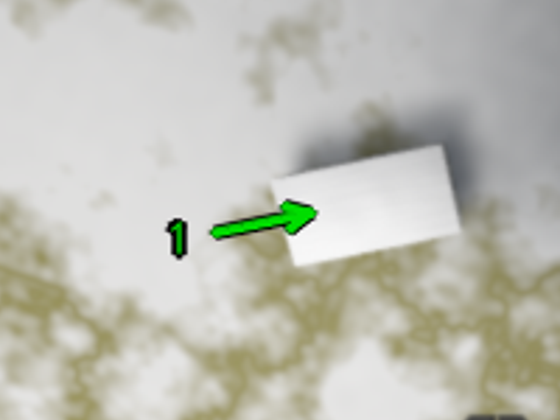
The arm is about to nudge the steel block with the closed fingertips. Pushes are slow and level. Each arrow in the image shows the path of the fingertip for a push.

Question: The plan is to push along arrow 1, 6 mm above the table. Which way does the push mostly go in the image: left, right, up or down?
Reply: right

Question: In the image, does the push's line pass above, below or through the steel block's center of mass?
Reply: Through it

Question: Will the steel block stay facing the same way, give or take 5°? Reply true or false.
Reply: true
